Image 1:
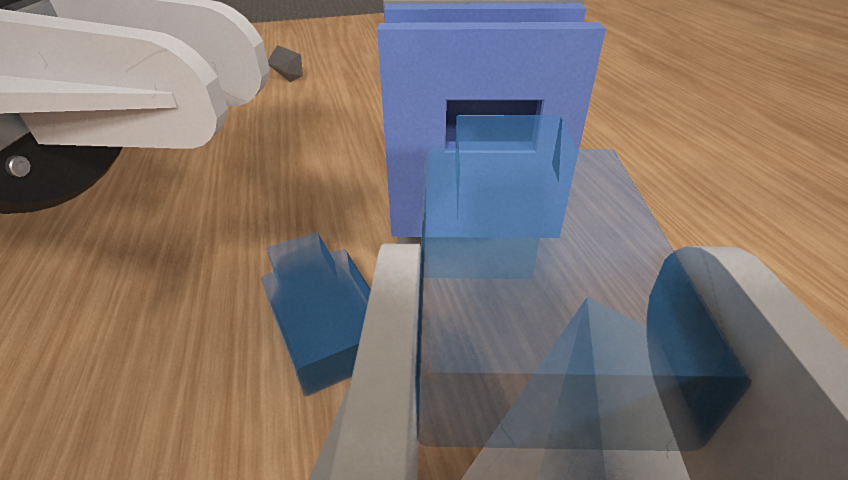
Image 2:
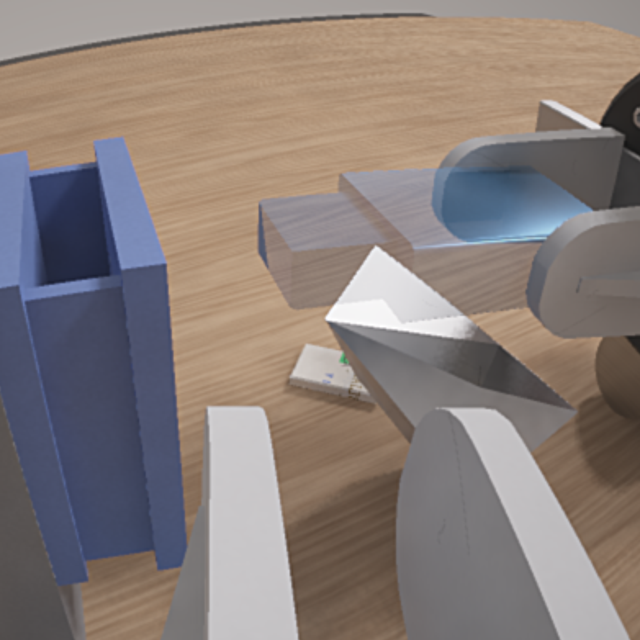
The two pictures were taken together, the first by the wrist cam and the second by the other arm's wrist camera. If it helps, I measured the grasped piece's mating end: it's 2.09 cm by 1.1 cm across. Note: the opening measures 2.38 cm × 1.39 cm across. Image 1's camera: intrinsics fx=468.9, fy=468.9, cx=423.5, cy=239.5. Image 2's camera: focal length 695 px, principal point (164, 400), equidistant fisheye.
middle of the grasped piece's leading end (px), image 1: (505, 138)
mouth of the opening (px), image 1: (492, 127)
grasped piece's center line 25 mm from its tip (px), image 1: (521, 207)
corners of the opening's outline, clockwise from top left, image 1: (446, 101), (542, 101), (534, 151), (445, 151)
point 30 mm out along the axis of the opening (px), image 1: (504, 191)
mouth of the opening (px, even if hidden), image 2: (150, 308)
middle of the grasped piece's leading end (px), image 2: (273, 252)
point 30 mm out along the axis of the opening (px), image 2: (315, 287)
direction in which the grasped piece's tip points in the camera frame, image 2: [-0.99, 0.15, -0.08]
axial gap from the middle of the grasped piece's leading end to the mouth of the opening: 2.20 cm
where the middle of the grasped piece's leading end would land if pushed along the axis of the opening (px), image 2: (146, 268)
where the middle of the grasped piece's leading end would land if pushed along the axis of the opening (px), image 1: (495, 97)

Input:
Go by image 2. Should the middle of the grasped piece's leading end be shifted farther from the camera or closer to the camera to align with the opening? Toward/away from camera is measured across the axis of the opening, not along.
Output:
farther

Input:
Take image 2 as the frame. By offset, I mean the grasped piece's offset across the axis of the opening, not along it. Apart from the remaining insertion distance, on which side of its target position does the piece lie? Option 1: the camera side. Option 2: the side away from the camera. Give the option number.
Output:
1

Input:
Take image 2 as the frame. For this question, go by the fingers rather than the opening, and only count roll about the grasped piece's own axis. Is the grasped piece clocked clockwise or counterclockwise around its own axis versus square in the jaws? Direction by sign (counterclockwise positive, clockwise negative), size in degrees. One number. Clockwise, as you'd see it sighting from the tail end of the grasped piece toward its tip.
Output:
0.0

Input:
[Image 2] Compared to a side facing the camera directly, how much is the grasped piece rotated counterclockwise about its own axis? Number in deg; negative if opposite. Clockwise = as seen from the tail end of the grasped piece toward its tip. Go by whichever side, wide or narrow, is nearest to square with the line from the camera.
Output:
28.9

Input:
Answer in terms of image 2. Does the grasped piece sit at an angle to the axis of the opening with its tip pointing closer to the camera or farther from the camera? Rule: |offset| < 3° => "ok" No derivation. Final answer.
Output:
ok

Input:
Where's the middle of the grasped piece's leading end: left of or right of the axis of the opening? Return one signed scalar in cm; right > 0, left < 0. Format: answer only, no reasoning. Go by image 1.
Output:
0.24

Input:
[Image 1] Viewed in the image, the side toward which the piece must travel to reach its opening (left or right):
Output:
Left

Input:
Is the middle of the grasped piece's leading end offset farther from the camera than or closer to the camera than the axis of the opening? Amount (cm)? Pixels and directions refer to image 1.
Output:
0.77 cm closer

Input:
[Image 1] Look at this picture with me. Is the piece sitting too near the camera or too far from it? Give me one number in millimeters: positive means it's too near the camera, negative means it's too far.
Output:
+7.7 mm
